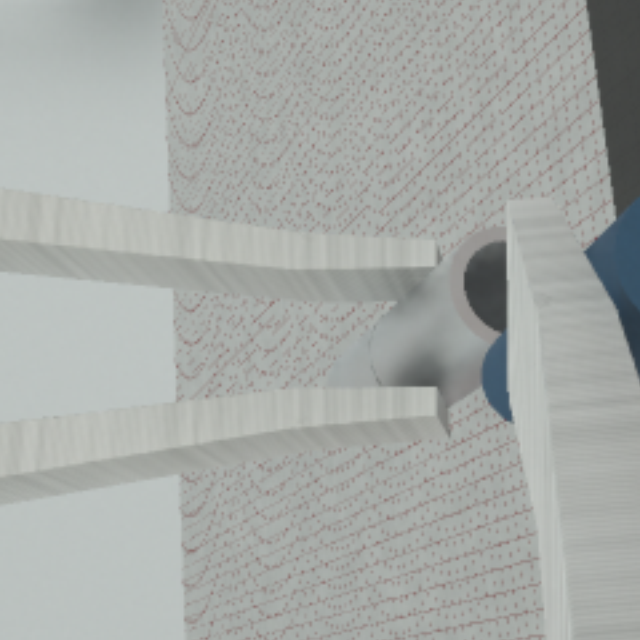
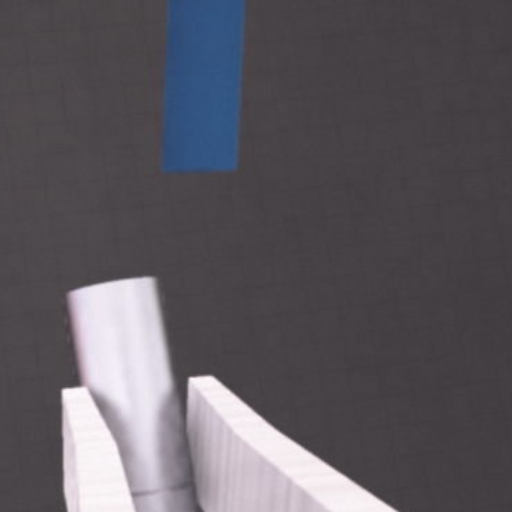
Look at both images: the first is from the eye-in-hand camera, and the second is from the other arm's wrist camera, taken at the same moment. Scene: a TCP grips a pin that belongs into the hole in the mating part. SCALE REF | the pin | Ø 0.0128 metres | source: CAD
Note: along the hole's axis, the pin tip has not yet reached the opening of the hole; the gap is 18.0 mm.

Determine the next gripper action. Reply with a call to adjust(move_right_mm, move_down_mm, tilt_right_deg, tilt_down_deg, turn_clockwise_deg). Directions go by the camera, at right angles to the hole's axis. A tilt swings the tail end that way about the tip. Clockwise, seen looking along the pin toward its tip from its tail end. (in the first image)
adjust(5.8, -17.7, 13, -7, 0)
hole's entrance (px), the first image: (510,287)
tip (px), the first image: (532,377)
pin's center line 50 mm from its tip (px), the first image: (624,309)
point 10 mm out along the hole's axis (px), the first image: (539,265)
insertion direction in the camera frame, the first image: [-0.21, 0.36, 0.91]
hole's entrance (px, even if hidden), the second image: (110,288)
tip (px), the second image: (198,170)
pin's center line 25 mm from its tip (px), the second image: (205,23)
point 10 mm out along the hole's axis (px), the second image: (102,235)
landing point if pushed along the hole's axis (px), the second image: (215,269)
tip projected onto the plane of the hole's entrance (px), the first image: (480,409)
